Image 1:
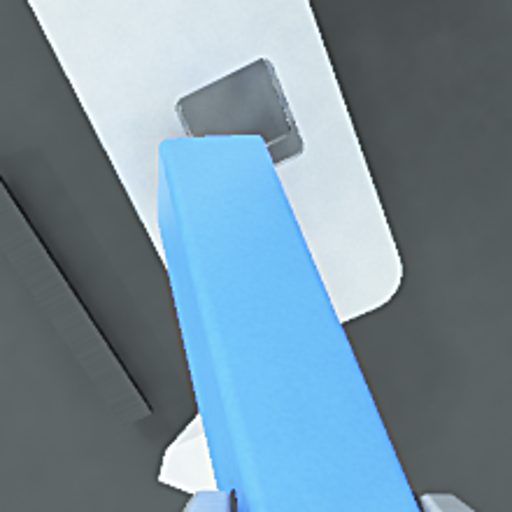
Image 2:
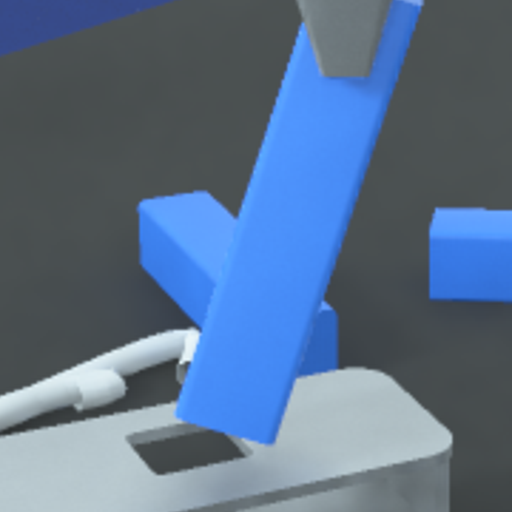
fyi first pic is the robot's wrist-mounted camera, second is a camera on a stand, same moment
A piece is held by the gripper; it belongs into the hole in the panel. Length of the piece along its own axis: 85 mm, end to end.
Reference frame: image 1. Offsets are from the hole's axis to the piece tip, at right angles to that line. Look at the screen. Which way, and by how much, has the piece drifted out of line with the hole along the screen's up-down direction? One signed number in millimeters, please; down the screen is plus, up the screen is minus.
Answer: +7.9 mm
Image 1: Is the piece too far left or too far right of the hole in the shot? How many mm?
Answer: Left, 6.3 mm
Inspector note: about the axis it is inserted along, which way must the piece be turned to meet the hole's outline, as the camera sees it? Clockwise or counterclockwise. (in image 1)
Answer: counterclockwise
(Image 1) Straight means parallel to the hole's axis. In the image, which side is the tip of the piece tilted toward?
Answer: Left
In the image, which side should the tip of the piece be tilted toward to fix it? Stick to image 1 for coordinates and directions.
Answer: Right
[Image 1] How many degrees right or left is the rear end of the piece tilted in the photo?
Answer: 7° right.
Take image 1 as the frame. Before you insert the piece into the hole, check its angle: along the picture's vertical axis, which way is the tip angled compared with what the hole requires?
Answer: Up
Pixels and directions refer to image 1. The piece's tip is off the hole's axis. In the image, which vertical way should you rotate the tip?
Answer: Down
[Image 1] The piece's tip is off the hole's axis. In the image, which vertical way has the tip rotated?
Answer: Up
